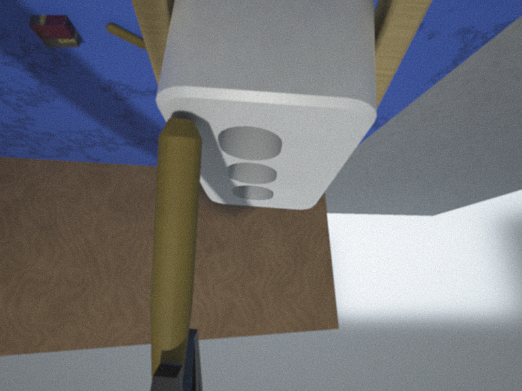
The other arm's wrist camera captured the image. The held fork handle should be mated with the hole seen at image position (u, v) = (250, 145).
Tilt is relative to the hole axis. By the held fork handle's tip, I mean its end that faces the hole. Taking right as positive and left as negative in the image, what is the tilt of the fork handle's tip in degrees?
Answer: -3°

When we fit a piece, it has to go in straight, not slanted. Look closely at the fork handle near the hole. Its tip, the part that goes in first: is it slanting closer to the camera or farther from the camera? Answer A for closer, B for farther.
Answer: A

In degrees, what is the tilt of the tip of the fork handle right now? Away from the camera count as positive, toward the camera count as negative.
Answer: -20°

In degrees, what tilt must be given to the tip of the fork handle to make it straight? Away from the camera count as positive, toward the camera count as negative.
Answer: +20°

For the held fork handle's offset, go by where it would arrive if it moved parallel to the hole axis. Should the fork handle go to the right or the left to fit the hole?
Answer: It should go to the right.

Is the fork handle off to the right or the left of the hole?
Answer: It's off to the left.

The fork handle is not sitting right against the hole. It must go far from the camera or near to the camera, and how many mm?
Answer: Far from the camera, by 11 mm.
